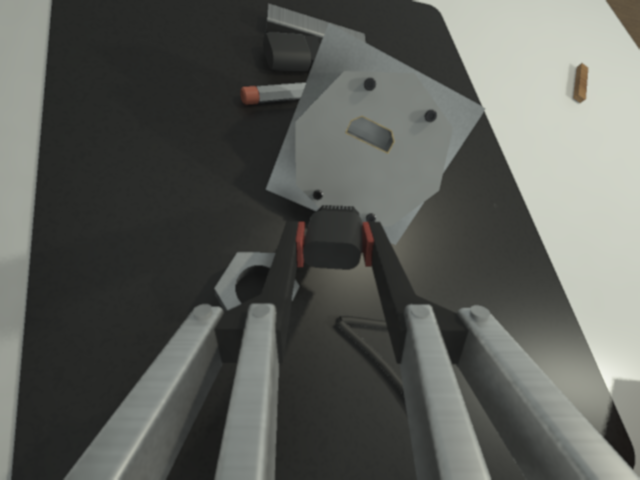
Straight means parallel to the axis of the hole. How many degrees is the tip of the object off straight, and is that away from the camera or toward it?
3°, toward the camera

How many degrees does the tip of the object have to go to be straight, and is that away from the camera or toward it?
3°, away from the camera

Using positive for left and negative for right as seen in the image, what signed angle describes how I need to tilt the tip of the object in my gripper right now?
5°

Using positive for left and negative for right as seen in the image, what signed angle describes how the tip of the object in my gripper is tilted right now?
-5°

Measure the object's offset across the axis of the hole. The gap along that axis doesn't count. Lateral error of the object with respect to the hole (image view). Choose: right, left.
Left

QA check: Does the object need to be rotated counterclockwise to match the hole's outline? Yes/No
No

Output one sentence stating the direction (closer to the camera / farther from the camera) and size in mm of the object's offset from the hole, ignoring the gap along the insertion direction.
The object is 31.7 mm farther from the camera.

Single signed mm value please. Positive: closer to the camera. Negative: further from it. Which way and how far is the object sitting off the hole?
-31.7
